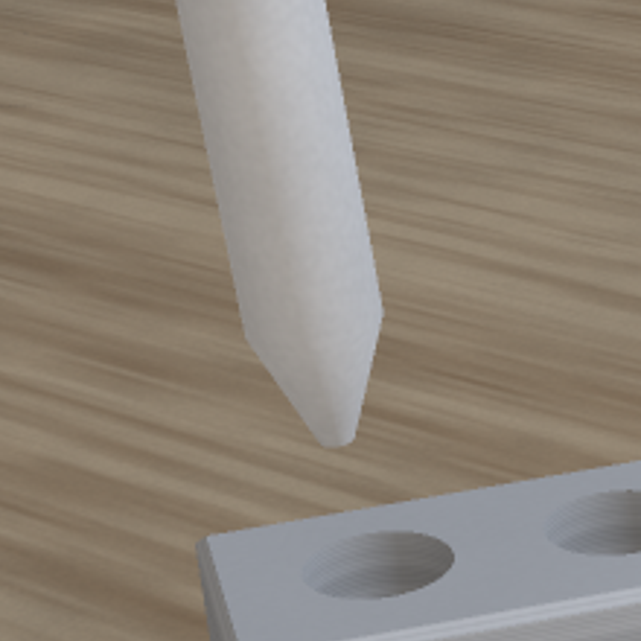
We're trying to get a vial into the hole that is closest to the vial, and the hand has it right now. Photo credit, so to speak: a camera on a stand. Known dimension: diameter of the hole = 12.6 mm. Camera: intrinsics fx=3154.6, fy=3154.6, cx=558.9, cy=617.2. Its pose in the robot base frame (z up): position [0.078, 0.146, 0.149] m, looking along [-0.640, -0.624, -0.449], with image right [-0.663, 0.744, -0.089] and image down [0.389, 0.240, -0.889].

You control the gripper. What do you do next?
Tilt the vial's tail end 3° right and 3° toward the camera, pivoting on its leading end. Move the vial 2 mm right and 2 mm toward the camera. Then push it straight in.

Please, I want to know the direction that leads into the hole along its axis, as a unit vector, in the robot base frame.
[0.00, 0.00, -1.00]

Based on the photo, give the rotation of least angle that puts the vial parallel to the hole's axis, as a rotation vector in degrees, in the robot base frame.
[-5, -1, 0]

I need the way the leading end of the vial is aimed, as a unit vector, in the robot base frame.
[-0.01, 0.08, -1.00]

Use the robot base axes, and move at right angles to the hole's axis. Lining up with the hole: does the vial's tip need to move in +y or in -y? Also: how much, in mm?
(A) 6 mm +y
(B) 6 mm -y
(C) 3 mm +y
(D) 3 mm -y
C
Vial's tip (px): [337, 440]
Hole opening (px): [378, 564]
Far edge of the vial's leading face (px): [336, 435]
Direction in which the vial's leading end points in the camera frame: [0.15, 0.90, 0.40]
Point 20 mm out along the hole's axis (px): [349, 338]
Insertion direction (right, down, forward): [0.09, 0.89, 0.45]
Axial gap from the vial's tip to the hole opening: 11 mm
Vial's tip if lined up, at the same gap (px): [362, 446]
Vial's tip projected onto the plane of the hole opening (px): [352, 558]
